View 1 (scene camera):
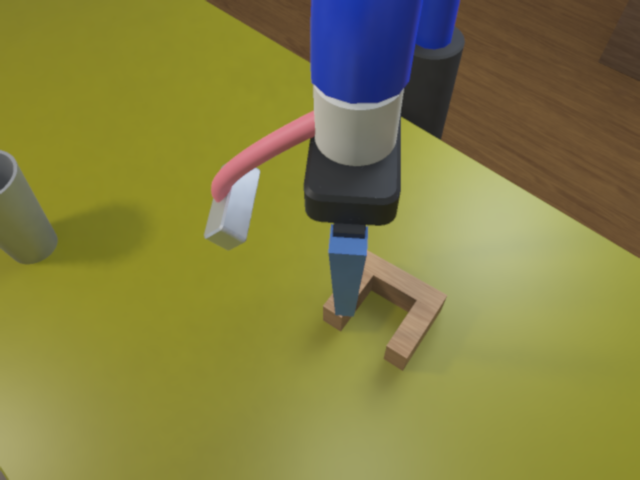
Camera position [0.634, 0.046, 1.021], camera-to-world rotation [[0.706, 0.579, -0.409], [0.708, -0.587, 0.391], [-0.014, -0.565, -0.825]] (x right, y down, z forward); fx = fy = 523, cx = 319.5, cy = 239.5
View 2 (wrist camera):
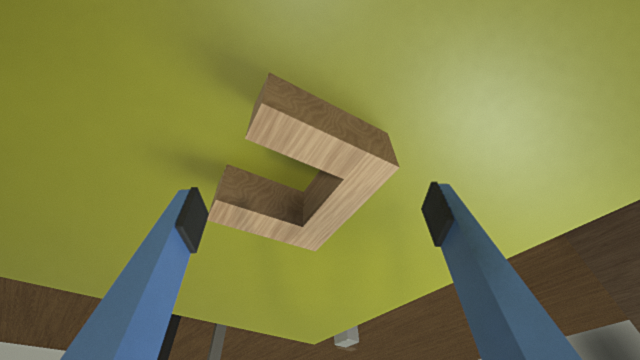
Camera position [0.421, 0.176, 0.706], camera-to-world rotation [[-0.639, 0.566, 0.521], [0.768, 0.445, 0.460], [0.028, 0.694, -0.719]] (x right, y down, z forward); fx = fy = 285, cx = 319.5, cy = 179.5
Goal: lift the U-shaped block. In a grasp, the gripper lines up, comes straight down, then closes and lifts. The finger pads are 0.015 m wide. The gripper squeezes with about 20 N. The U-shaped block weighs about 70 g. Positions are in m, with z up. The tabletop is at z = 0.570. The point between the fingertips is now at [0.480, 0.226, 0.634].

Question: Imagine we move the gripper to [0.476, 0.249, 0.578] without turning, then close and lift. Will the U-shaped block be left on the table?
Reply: No

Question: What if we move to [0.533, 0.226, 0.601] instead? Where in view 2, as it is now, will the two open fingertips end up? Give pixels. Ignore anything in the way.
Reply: [179, 205] and [328, 202]

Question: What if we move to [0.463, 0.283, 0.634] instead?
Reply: [347, 234] and [536, 229]
